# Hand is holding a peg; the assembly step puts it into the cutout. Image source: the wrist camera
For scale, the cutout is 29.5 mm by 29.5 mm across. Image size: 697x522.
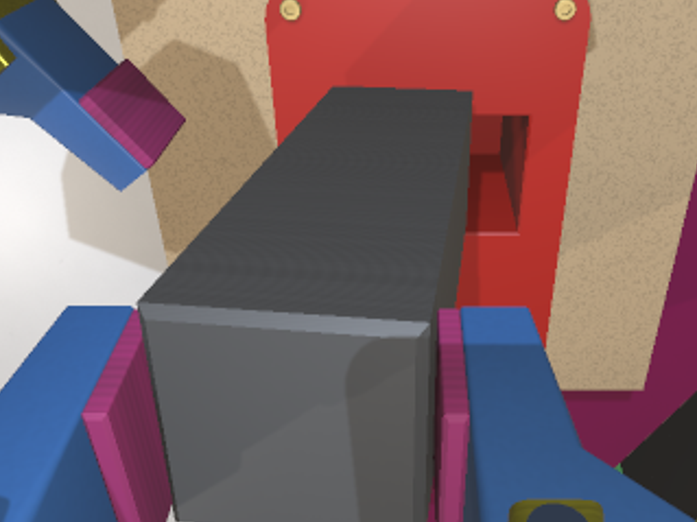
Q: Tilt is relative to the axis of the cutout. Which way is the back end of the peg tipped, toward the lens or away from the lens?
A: Toward the lens

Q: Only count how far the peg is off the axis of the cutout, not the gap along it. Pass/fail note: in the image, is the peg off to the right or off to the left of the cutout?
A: Off to the left

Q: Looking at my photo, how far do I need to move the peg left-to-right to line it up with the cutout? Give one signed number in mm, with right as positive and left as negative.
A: +12.1 mm

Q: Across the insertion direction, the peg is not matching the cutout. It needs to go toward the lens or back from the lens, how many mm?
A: Back from the lens, 8.9 mm.

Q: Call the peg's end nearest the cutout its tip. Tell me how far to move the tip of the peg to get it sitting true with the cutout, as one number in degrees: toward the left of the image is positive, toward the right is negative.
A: 6°

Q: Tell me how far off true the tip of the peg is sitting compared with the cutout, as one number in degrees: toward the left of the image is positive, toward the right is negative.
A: -6°

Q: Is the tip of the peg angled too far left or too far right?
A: Too far right
